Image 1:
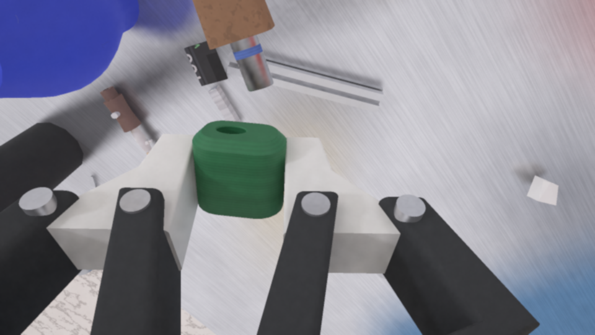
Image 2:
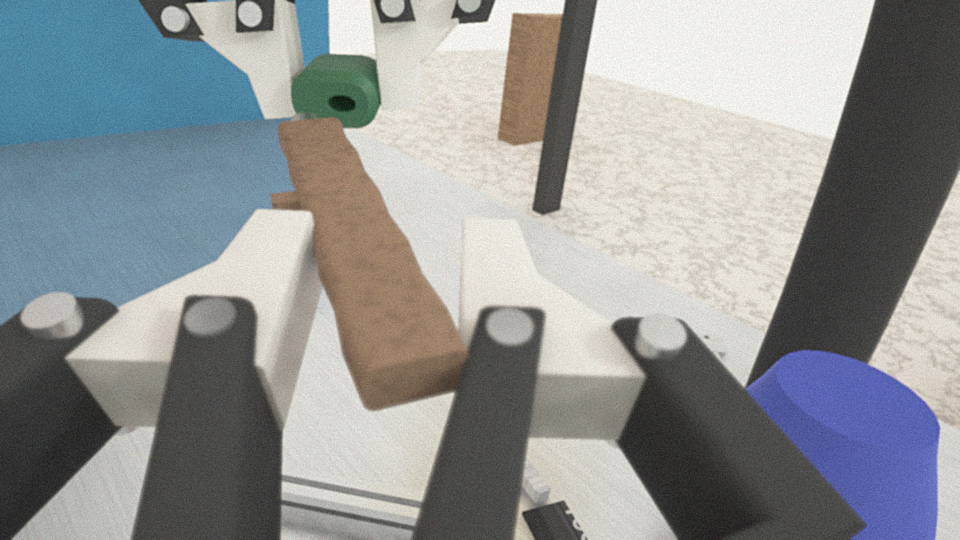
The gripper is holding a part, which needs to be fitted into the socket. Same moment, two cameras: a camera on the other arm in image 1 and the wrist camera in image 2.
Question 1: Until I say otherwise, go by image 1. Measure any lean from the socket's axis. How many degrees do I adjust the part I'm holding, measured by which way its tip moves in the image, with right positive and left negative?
-21°
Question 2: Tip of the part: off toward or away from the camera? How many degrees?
Toward, 4°
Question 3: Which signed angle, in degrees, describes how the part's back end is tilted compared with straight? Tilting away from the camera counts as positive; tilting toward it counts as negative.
+4°
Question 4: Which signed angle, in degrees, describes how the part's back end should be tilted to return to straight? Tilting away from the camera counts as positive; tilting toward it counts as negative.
-4°
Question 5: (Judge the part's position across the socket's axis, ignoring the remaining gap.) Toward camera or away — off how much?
0.8 mm toward the camera.
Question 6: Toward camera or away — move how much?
0.8 mm away from the camera.
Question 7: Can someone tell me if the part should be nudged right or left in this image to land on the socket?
It should be nudged left.
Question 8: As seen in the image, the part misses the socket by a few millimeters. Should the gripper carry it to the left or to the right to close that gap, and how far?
To the left, 5.5 mm
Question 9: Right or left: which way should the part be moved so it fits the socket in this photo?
left
